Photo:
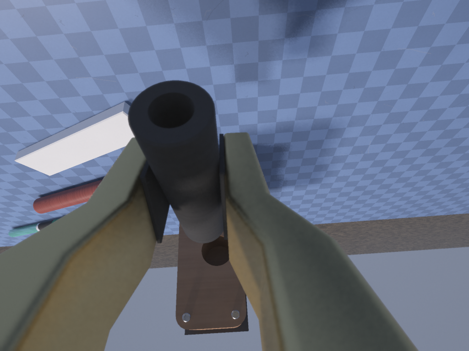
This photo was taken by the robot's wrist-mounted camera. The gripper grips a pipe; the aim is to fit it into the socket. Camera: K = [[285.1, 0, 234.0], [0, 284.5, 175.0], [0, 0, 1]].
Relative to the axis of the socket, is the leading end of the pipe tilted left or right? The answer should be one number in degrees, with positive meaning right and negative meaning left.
0
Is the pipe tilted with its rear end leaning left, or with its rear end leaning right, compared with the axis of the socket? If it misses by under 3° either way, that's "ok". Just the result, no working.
ok
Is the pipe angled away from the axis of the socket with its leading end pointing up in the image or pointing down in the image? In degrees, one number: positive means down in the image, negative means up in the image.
0
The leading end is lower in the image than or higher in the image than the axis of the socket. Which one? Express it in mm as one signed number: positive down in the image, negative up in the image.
2.5
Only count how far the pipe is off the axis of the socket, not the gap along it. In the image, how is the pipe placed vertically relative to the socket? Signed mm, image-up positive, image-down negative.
-2.5 mm
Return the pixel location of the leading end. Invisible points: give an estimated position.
(204, 222)
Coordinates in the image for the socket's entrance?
(216, 250)
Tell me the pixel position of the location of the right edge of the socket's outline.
(232, 250)
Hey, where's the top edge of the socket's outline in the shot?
(217, 235)
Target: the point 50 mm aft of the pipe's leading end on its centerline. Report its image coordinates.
(182, 149)
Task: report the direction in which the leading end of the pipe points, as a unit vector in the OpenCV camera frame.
[0.00, 0.48, 0.88]
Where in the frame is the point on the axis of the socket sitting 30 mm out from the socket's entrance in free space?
(213, 233)
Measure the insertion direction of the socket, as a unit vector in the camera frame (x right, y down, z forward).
[0.00, 0.48, 0.88]
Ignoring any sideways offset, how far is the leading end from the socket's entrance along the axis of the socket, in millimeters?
Hard to tell from nearly end-on: probably 49 to 66 mm. A side view would settle it.
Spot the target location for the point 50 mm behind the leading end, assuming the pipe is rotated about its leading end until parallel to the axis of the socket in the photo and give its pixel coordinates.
(182, 148)
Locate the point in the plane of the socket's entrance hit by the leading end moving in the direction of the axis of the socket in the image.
(213, 254)
